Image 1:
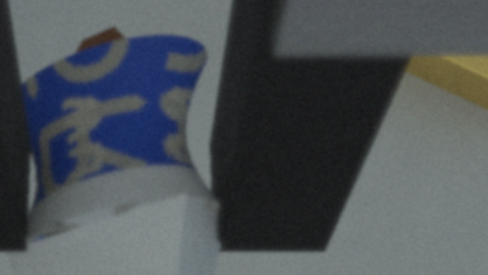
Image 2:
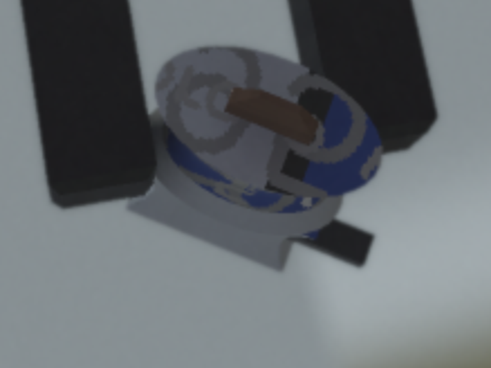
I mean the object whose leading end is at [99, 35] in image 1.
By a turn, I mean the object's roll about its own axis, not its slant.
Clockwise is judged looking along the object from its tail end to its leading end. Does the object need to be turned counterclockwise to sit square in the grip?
No
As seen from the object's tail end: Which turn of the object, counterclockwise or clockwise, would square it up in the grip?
Clockwise
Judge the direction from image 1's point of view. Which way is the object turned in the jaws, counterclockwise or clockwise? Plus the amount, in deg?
31.6 degrees counterclockwise
